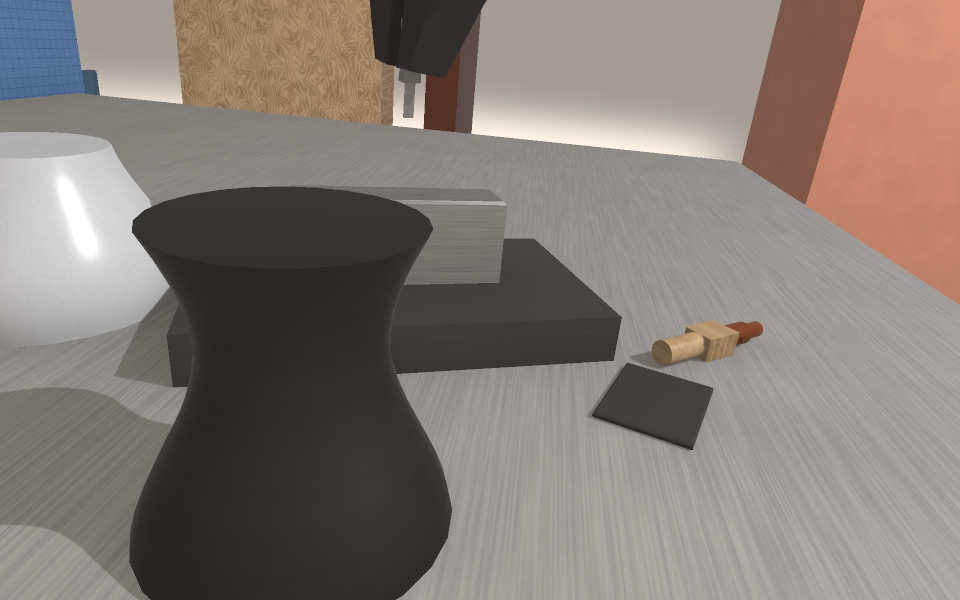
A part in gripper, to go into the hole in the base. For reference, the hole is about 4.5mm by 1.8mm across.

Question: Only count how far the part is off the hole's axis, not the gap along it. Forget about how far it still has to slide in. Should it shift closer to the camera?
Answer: Yes

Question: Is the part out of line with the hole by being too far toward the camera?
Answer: No

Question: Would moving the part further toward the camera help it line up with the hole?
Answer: Yes

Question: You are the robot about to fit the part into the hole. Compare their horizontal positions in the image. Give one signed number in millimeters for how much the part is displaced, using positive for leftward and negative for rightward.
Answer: +5 mm

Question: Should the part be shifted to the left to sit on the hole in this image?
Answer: No
